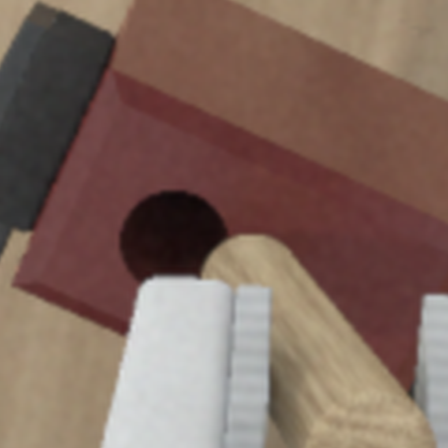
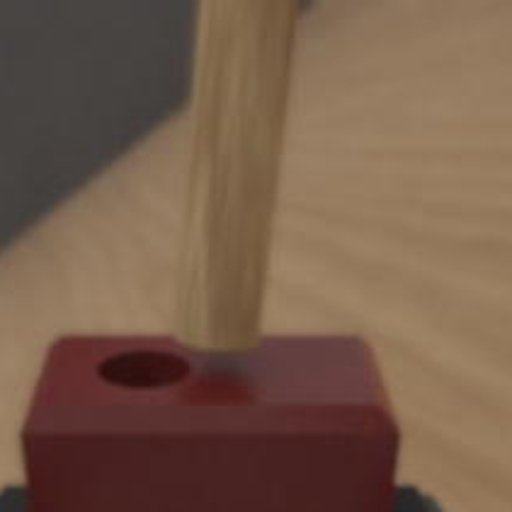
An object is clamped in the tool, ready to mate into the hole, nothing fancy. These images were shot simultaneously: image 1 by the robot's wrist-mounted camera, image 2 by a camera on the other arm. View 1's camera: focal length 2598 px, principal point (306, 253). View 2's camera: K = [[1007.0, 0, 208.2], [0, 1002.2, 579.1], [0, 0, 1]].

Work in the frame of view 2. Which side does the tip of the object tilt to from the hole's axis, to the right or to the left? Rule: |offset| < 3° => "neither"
left
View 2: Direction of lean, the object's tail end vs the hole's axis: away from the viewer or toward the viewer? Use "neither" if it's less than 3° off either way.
away
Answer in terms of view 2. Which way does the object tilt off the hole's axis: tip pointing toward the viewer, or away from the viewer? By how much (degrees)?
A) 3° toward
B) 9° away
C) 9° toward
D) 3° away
C
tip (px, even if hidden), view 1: (249, 282)
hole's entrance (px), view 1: (174, 243)
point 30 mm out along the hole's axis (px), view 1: (153, 351)
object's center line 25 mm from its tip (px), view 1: (292, 343)
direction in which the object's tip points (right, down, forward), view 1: [-0.15, -0.17, 0.97]
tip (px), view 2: (215, 345)
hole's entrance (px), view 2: (144, 368)
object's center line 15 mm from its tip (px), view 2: (231, 182)
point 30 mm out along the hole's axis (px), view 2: (130, 27)
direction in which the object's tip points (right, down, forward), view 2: [-0.10, 0.89, 0.45]
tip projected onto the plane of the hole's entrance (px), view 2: (215, 367)
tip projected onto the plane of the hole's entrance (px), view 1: (250, 274)
